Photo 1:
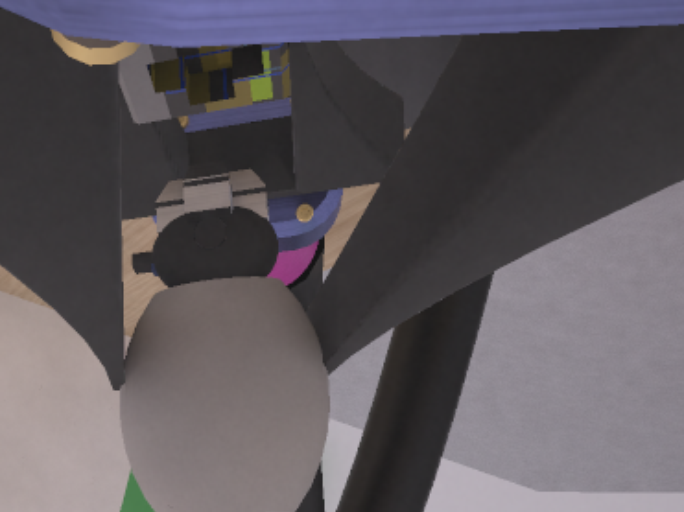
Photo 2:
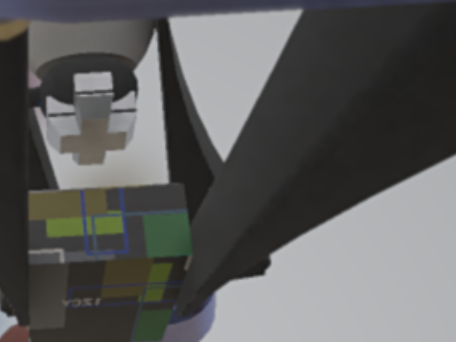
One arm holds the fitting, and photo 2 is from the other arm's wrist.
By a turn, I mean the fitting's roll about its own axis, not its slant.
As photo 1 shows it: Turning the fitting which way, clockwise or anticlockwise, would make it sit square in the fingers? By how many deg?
12.5° clockwise
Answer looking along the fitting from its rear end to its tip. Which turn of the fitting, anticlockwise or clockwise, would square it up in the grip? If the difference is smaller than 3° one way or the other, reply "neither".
Clockwise
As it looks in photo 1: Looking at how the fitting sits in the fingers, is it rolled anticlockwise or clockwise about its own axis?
Anticlockwise
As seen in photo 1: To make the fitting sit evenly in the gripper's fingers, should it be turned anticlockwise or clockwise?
Clockwise
